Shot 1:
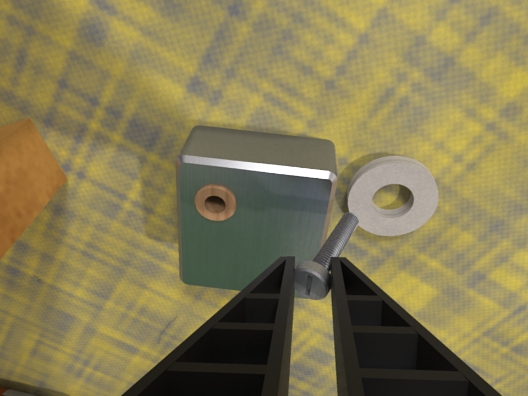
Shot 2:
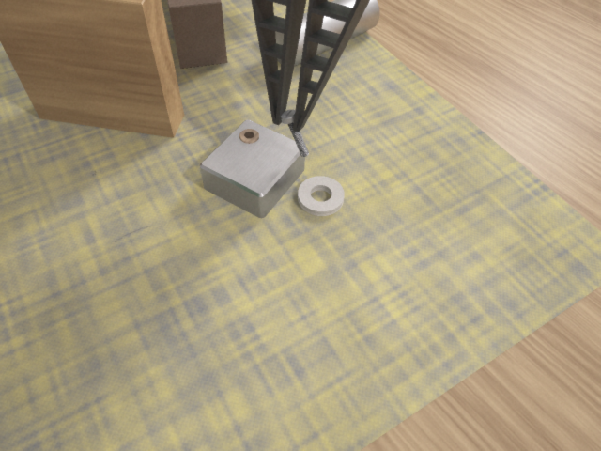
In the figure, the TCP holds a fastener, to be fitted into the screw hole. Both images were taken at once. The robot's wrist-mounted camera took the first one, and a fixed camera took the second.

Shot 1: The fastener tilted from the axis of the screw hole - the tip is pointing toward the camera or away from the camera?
Toward

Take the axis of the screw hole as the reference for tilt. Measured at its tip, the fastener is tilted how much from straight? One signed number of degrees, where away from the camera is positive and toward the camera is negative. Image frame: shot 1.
-3°

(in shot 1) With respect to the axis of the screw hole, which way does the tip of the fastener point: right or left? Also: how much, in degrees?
Right, 23°

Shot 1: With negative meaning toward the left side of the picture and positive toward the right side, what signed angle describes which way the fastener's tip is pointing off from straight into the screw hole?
+23°
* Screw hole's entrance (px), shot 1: [214, 204]
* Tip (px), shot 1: [351, 219]
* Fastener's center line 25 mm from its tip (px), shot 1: [314, 275]
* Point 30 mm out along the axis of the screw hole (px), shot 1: [192, 277]
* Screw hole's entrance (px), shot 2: [249, 135]
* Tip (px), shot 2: [305, 154]
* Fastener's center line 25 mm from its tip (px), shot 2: [290, 119]
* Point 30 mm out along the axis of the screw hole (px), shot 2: [246, 95]
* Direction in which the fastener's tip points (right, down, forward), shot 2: [0.33, 0.69, 0.65]
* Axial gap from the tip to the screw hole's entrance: 2.6 mm
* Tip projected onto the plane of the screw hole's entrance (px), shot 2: [305, 157]
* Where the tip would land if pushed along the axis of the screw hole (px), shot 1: [350, 213]

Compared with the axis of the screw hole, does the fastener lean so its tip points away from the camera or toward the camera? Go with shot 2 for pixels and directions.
Toward

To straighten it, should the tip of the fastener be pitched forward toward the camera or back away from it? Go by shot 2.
The tip should be pitched back away from the camera.
